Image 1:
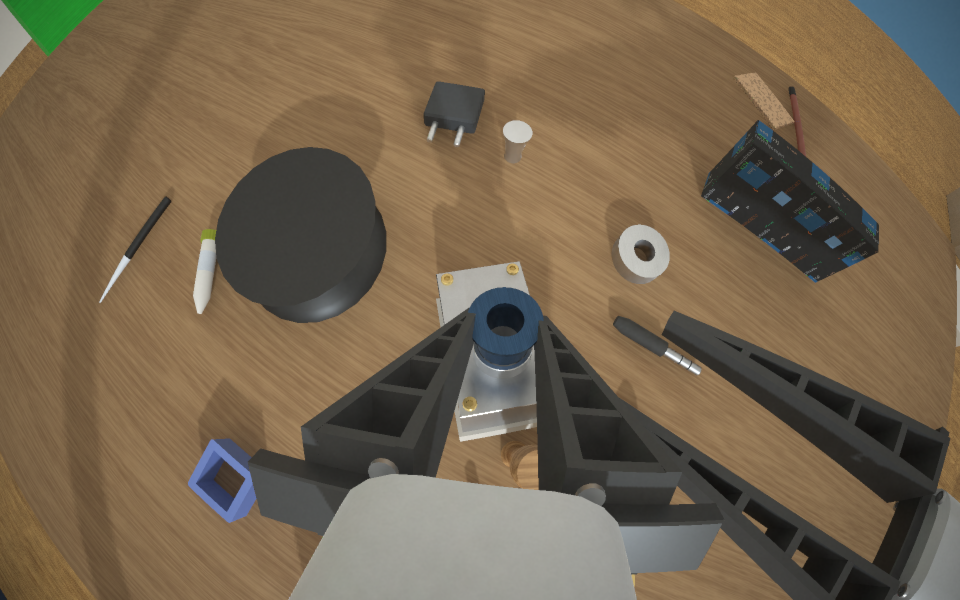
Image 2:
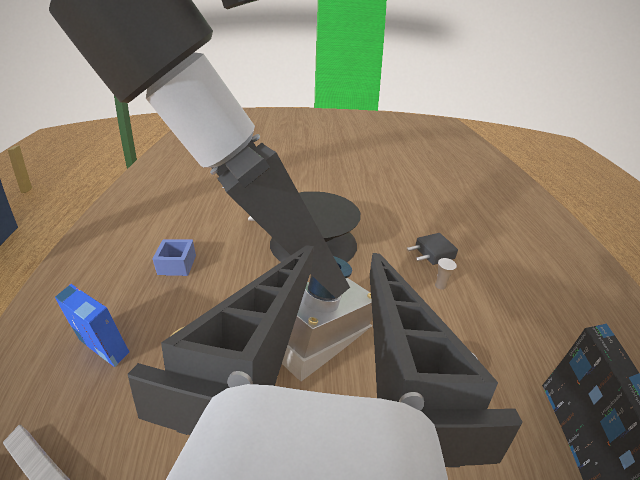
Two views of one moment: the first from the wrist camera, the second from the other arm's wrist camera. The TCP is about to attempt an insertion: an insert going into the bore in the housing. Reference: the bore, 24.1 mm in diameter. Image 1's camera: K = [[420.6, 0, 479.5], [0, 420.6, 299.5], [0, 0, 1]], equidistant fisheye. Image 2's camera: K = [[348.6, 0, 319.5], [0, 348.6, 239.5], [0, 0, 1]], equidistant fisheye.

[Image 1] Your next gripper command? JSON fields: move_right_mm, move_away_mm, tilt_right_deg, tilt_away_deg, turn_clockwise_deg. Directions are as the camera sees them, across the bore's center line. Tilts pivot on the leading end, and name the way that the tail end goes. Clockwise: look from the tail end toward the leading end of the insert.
{"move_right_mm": 0.1, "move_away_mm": 0.0, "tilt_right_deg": 0, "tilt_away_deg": 0, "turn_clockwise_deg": 0}
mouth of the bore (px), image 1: [503, 342]
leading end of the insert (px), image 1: [503, 341]
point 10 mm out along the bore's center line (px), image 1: [504, 332]
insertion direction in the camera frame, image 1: [0.00, 0.52, 0.85]
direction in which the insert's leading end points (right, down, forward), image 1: [0.00, 0.52, 0.85]
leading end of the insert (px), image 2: [323, 289]
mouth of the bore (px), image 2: [323, 290]
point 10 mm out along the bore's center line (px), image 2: [326, 279]
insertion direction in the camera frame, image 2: [-0.23, 0.89, 0.38]
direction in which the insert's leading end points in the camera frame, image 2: [-0.23, 0.89, 0.38]
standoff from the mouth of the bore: 1 mm
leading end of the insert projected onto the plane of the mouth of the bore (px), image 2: [323, 290]
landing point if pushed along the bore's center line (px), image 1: [502, 342]
